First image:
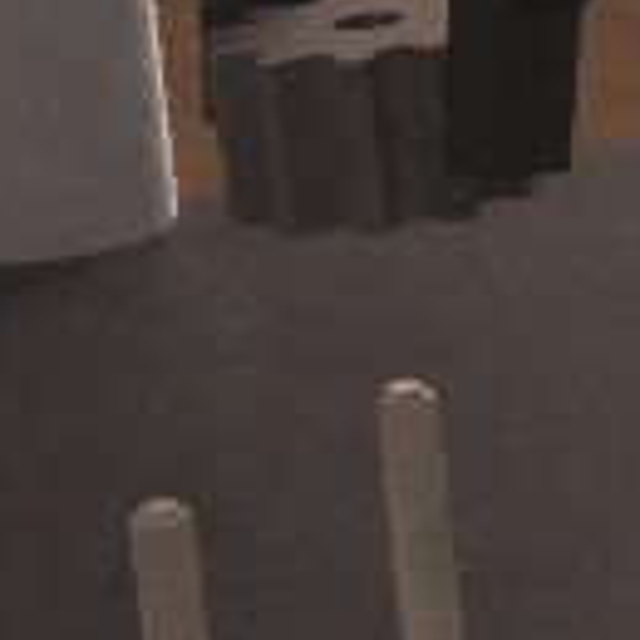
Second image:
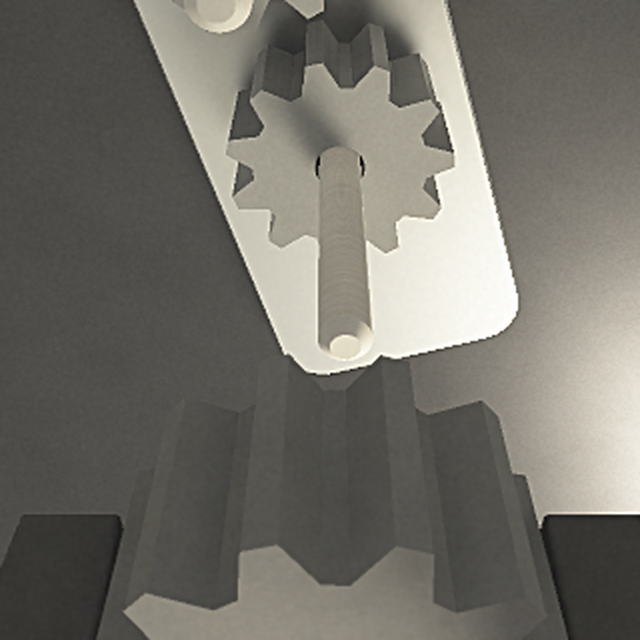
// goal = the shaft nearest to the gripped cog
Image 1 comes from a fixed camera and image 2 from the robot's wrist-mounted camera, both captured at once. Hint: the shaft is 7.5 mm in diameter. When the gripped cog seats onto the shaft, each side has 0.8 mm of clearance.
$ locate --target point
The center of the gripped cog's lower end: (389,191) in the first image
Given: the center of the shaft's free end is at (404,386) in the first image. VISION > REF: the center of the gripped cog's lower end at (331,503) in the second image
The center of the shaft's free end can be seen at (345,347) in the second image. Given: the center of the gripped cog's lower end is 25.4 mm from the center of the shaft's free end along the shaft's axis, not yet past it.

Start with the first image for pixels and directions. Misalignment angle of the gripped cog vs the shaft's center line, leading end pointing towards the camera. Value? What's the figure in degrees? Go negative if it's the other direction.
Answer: -1
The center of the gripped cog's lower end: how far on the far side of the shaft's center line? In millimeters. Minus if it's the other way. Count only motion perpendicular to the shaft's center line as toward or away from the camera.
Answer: -2
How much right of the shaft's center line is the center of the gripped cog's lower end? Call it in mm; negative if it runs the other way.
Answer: +1
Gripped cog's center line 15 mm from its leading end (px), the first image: (374,75)
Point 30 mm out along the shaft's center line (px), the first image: (377,153)
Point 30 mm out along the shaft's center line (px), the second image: (351,541)
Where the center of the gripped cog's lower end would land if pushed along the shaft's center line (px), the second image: (330,346)
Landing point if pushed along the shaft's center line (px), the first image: (412,389)
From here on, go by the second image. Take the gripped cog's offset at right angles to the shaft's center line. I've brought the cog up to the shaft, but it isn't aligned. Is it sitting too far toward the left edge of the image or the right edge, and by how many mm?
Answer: The left edge, 2 mm
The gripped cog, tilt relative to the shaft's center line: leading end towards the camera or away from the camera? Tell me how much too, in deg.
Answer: 1° away
